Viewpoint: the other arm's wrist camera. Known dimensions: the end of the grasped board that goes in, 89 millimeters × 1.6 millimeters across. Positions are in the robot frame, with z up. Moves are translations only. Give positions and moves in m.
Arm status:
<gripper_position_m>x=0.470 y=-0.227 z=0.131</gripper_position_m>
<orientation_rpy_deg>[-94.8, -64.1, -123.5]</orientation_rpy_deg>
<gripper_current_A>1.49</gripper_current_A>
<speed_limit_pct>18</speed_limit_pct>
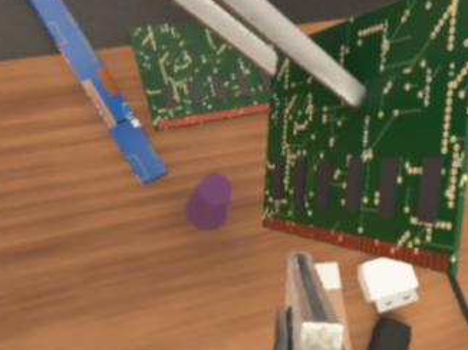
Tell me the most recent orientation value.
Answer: [-94.8, -64.1, -123.5]
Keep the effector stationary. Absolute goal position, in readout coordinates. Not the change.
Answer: x=0.470 y=-0.227 z=0.131
